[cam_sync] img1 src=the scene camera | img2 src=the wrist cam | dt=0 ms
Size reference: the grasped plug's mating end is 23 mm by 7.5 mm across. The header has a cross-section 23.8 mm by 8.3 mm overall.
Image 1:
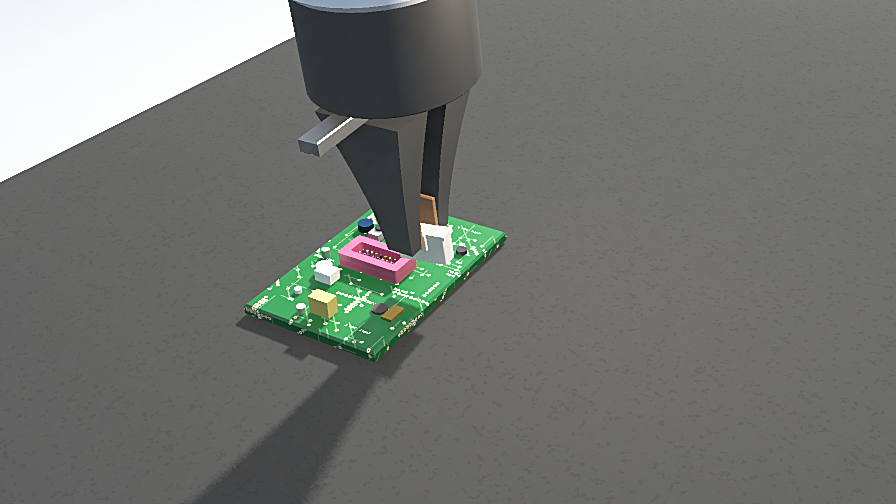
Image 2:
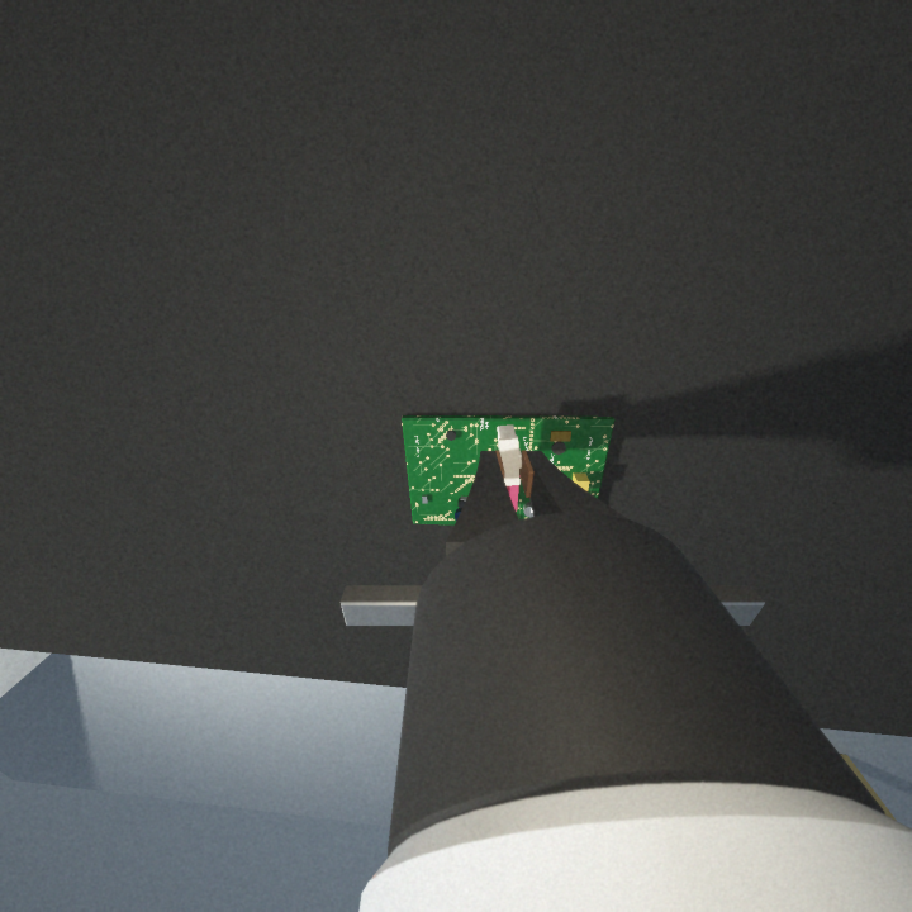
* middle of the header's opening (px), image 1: (376, 252)
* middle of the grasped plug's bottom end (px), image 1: (427, 257)
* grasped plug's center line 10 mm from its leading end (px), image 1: (423, 237)
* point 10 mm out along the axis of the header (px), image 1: (375, 233)
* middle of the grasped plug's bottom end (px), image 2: (506, 446)
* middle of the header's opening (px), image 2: (502, 487)
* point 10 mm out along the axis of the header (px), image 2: (503, 498)
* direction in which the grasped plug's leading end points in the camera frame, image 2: [0.02, -0.54, 0.84]
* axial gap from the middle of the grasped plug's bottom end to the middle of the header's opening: 6.5 mm
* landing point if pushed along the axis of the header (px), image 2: (505, 440)
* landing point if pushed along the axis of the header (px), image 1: (428, 269)
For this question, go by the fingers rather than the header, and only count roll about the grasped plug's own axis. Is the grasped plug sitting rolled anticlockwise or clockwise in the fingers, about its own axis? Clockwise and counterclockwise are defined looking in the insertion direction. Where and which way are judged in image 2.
anticlockwise
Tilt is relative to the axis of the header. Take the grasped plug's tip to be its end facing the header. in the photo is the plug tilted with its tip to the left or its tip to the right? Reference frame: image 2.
left
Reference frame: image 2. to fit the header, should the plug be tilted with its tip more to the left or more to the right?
right
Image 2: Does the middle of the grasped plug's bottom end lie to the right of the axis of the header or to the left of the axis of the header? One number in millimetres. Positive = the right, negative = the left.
3.7
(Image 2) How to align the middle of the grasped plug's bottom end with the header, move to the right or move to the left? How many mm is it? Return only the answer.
left, 3.7 mm
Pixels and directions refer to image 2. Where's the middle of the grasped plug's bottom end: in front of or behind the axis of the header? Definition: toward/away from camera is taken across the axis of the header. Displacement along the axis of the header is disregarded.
in front
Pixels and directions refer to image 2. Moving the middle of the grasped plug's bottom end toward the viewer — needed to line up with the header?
no
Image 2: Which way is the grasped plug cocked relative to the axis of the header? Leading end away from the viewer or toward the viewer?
toward
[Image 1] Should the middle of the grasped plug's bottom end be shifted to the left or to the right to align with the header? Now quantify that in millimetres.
left, 22.0 mm
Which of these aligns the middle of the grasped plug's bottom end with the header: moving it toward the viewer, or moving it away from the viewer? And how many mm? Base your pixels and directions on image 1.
away, 16.7 mm
